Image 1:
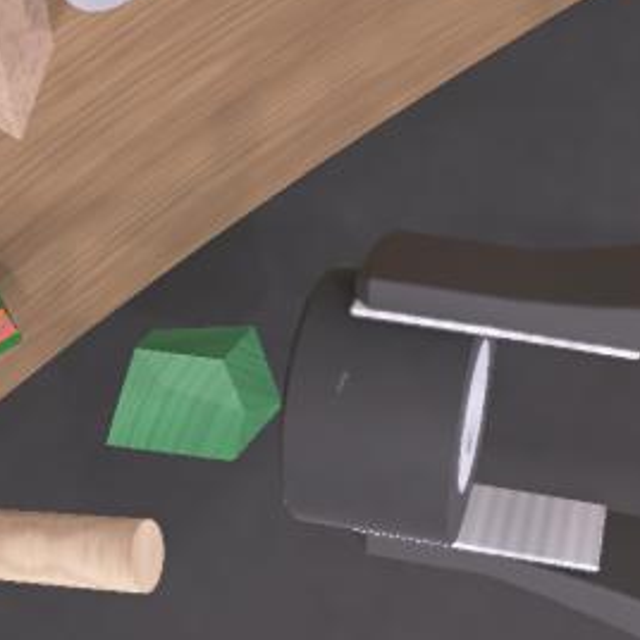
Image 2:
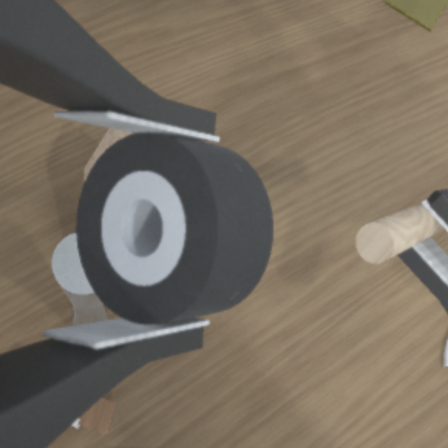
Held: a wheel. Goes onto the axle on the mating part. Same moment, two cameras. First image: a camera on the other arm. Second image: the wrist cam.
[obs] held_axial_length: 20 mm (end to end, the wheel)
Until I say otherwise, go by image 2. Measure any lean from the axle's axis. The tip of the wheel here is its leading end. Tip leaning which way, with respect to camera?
Away from the camera.
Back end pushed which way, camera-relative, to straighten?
Away from the camera.
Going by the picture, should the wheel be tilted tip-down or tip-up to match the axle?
tip-up
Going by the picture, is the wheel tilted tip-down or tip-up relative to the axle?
tip-down
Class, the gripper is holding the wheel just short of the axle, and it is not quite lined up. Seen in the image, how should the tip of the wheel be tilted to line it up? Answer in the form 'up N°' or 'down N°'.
up 8°
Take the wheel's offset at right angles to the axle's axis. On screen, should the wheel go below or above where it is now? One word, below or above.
below
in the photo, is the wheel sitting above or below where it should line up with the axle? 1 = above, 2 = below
1
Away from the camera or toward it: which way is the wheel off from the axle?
away
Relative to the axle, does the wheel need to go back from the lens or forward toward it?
Forward toward the lens, 29.3 mm.
